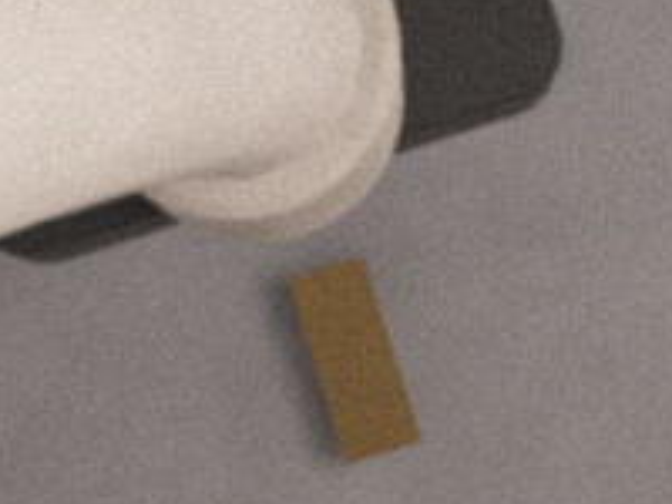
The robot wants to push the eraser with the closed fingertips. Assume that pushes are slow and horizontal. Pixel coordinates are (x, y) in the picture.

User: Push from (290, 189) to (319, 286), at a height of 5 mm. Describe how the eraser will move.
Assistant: It slides along with almost no turn.
